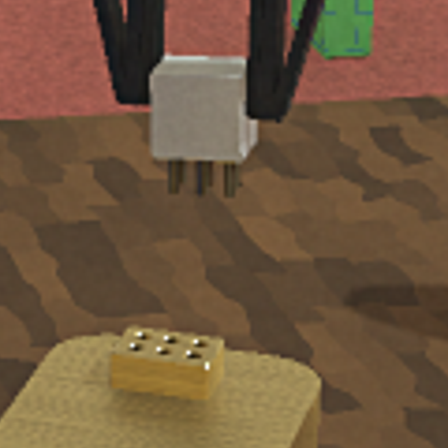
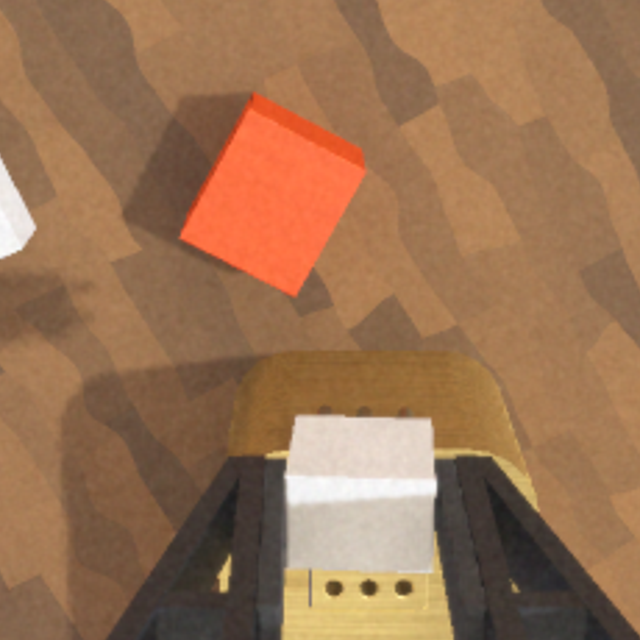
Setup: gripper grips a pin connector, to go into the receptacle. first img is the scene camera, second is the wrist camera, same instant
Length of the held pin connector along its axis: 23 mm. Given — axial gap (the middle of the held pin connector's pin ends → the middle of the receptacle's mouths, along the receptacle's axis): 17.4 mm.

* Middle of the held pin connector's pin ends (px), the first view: (205, 189)
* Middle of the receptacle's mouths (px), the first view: (168, 345)
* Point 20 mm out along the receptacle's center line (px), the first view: (172, 235)
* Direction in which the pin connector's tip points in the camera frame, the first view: [0.04, 0.96, 0.28]
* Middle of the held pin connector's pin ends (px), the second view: (364, 432)
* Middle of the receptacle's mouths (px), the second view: (368, 573)
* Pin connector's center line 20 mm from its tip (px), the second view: (360, 512)
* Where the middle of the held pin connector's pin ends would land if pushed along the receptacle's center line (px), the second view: (359, 376)
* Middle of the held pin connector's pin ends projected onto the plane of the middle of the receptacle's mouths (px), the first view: (201, 280)

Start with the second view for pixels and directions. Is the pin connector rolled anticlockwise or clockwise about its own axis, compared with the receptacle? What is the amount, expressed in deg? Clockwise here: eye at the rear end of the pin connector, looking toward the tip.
Clockwise, 0.2°

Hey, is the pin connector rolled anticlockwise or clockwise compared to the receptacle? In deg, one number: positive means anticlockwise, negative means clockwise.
-0.2

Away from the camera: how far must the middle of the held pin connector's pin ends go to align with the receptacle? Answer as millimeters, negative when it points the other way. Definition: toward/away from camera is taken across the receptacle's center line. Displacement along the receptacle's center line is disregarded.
30.8

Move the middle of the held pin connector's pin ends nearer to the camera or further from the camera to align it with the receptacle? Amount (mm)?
Further, 30.8 mm

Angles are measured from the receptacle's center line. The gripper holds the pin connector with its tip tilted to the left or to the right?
The tip is tilted to the right.
